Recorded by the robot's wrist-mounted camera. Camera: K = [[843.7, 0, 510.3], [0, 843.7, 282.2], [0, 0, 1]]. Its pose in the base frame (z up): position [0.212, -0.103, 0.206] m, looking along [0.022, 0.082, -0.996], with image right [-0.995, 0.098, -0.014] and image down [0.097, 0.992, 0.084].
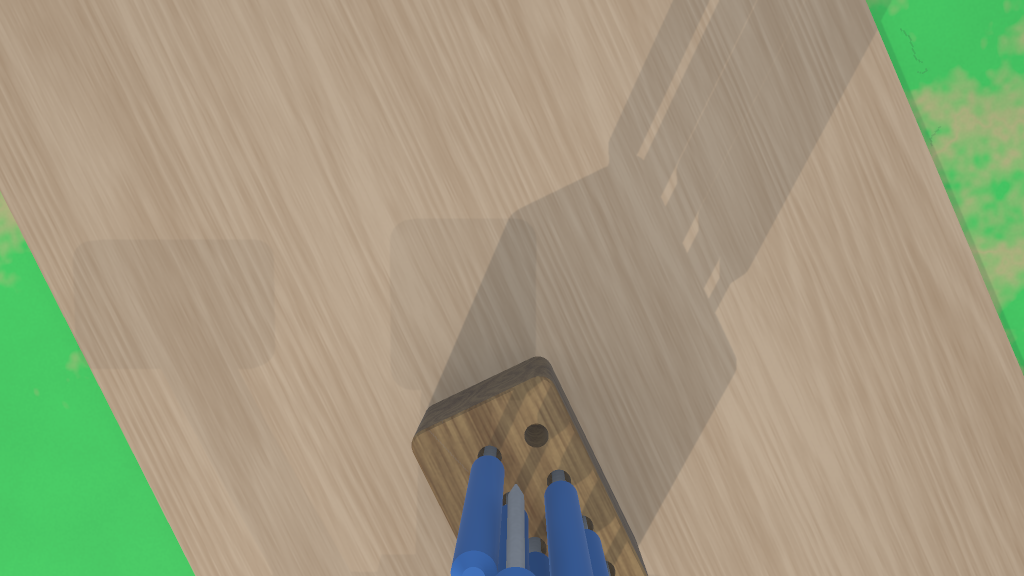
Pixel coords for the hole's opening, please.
(536, 435)

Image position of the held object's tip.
(516, 484)

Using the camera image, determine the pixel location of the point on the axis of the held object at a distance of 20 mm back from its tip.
(515, 550)

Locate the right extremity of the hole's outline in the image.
(548, 435)

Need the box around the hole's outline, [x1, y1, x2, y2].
[524, 423, 548, 447]

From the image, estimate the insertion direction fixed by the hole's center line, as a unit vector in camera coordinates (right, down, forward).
[0.01, -0.08, 1.00]

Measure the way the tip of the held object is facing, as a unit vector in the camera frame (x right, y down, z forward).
[0.01, -0.27, 0.96]

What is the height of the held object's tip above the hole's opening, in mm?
35 mm

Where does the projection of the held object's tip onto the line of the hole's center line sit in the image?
(539, 488)

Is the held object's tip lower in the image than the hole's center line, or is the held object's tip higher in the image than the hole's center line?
higher

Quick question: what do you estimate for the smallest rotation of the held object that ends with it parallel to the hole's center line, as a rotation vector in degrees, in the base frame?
[11, -1, 0]

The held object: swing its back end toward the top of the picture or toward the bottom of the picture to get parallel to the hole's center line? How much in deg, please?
up, 11°

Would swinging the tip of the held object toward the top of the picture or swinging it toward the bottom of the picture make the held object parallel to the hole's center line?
down

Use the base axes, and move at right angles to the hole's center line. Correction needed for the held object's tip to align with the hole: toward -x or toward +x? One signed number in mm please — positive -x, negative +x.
+4

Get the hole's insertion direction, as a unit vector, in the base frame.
[0.00, 0.00, -1.00]

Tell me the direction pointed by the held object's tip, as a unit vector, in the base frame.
[-0.01, -0.19, -0.98]

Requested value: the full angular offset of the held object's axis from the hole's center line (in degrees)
11°
